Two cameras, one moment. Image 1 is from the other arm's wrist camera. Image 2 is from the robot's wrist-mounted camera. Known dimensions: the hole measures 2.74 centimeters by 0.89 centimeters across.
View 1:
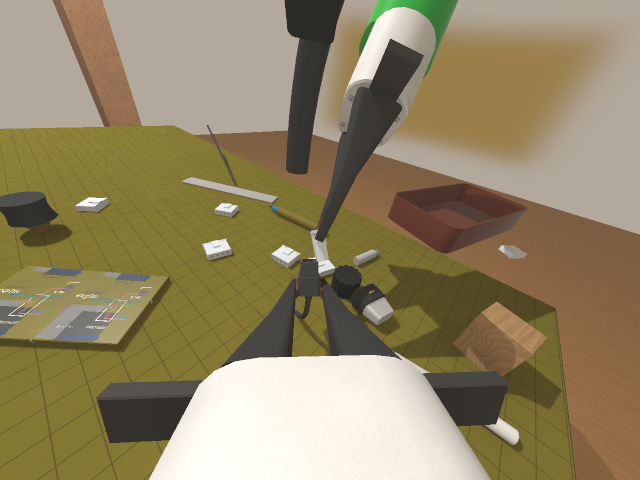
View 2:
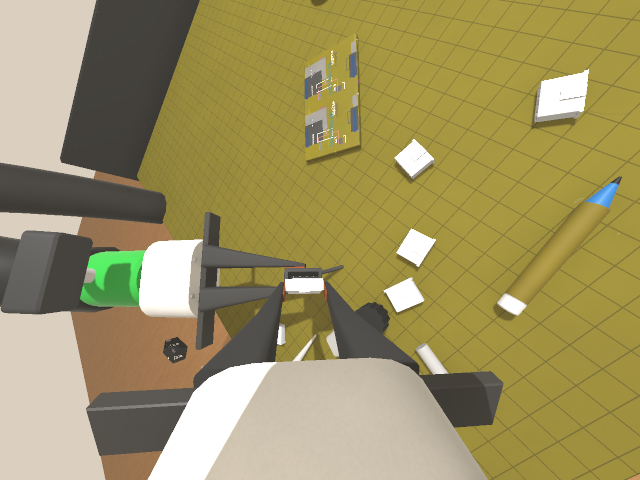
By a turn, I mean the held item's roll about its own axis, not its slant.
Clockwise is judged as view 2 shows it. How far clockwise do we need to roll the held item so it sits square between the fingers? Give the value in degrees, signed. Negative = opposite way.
-0.1
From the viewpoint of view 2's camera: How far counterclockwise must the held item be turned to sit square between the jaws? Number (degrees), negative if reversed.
0.1
